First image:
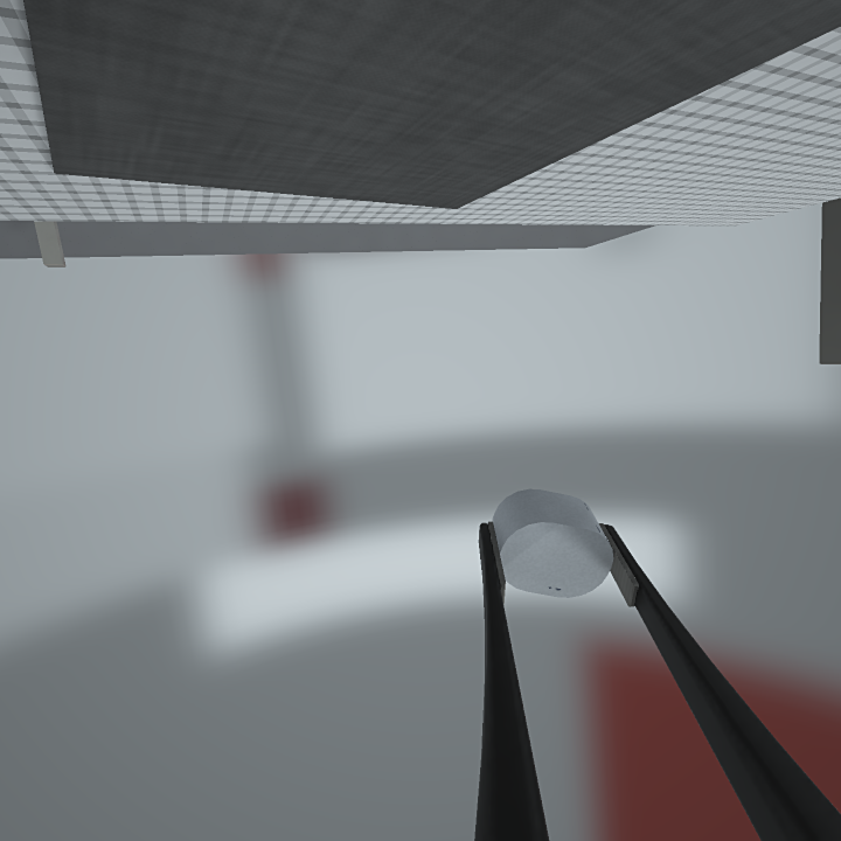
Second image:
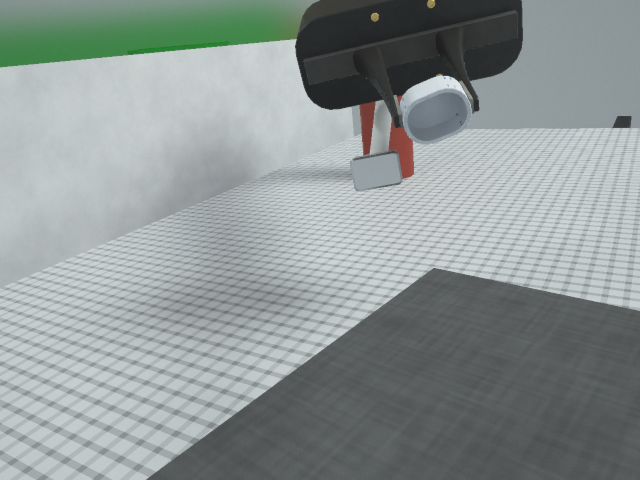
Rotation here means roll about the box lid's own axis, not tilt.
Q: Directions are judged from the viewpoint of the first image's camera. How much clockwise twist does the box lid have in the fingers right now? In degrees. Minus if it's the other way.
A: +12.2
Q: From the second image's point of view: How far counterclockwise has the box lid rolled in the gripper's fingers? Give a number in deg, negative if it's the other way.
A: +12.2
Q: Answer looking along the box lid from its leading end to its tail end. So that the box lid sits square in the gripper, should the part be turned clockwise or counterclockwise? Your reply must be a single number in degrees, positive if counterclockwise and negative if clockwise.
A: -12.2
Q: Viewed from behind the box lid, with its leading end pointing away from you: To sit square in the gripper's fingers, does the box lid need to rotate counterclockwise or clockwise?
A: counterclockwise
